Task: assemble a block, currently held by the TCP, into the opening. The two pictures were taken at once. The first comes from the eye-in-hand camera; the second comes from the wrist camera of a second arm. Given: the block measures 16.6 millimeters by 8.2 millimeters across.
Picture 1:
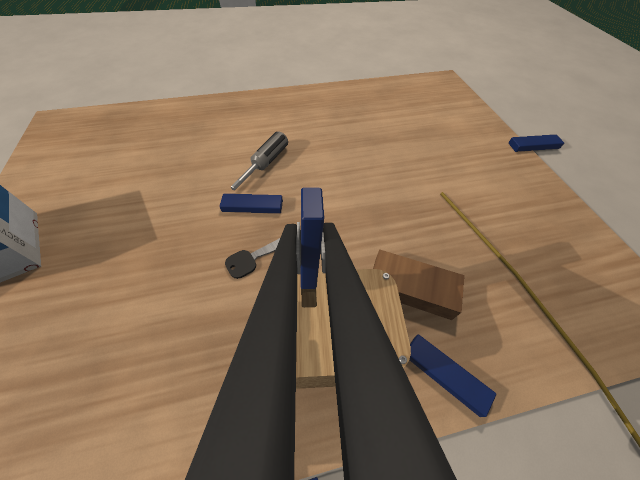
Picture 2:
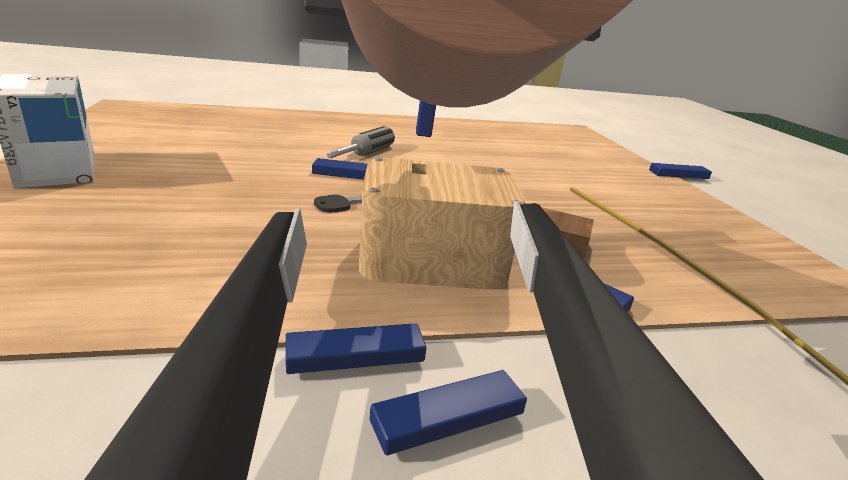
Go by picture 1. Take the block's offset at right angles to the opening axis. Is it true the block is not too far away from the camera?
No
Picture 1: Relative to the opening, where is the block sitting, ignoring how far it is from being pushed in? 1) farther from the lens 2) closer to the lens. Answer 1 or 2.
1
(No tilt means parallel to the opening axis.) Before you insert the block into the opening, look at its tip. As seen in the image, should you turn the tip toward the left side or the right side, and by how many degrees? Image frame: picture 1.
The right side, 3 degrees
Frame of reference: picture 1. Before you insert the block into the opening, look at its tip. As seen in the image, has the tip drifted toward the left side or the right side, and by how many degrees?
The left side, 3 degrees
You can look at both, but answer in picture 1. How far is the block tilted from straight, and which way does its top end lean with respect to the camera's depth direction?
3 degrees, top end away from the camera
